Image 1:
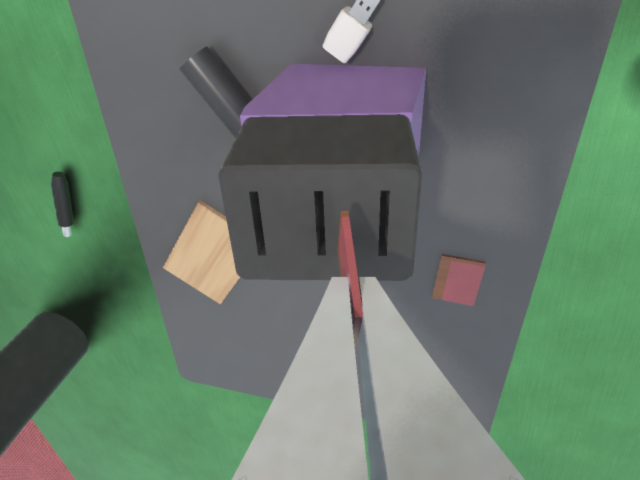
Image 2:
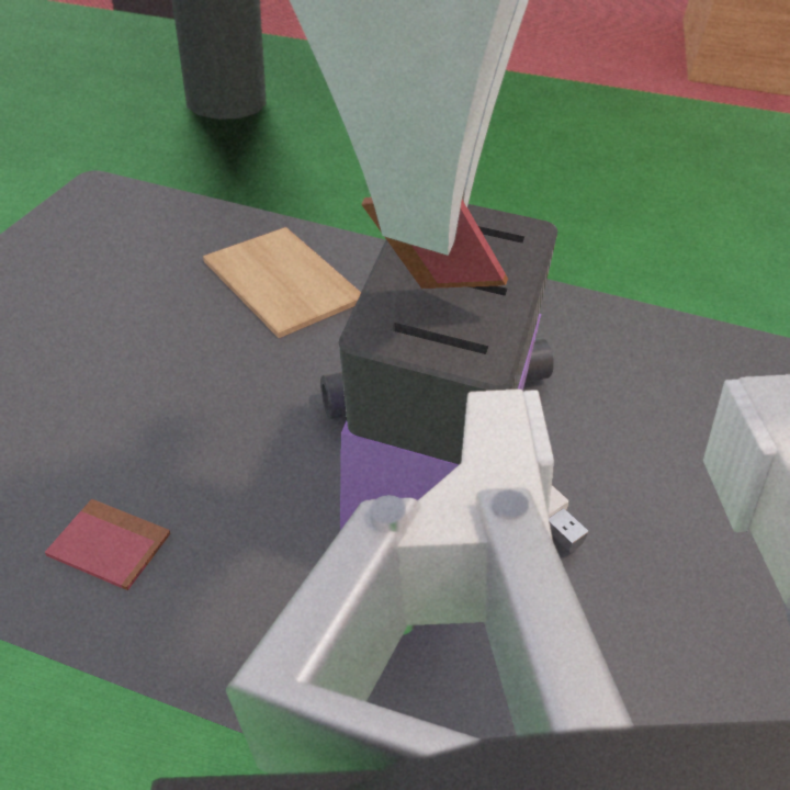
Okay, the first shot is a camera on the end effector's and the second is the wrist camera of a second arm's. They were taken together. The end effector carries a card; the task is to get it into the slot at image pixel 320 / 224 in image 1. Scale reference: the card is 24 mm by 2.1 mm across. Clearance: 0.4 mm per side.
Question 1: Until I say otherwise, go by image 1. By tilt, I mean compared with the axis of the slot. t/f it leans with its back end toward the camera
false
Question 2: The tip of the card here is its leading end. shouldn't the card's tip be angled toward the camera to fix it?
no
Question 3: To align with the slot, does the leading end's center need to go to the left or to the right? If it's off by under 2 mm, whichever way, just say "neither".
Left
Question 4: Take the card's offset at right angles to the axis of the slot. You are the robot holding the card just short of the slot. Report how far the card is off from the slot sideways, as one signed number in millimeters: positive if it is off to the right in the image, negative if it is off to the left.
+7 mm
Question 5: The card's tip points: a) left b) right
a
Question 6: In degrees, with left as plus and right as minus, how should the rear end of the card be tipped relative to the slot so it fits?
+10°
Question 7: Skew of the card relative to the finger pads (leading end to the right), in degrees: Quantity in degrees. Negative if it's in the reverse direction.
-5
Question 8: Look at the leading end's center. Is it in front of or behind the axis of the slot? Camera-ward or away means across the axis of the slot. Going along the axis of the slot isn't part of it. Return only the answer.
In front
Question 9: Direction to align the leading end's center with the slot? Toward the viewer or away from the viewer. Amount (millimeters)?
3 mm away
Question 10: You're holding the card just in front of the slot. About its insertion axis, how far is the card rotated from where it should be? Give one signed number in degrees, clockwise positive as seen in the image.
+2°
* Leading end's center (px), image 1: (342,231)
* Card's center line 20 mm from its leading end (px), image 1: (350,292)
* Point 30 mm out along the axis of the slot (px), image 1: (313,286)
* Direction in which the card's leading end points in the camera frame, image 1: [-0.09, -0.87, 0.48]
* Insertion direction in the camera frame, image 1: [0.06, -0.58, 0.81]
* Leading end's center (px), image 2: (463,284)
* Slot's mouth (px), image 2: (460,281)
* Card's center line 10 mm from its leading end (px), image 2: (447,258)
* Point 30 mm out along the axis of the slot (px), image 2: (469,192)
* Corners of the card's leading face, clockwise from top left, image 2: (424,282), (508,278), (506,285), (421,289)
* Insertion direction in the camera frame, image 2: [0.00, 0.56, 0.83]
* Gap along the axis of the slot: 7 mm
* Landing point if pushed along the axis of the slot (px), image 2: (461,303)
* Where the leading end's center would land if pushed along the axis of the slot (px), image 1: (342,218)
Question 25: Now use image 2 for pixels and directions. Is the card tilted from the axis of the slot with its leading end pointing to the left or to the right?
Right
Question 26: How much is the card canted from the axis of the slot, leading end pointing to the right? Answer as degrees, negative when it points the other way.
+27
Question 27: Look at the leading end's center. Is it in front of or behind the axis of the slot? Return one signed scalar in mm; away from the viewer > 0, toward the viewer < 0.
-8
